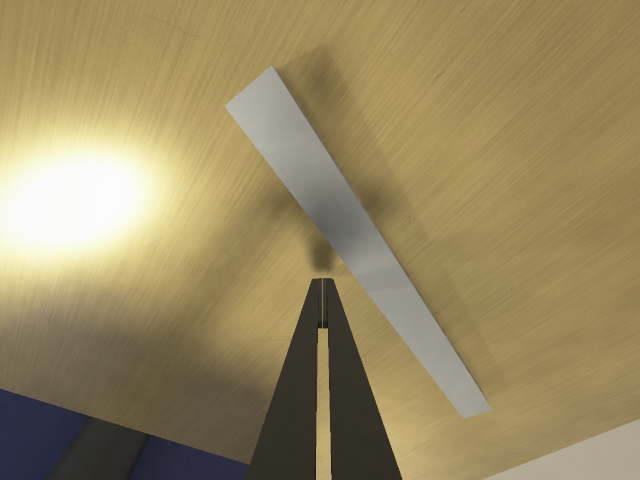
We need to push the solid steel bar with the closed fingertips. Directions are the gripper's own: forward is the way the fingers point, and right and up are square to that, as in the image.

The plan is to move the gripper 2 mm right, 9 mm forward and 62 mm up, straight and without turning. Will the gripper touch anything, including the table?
Yes.
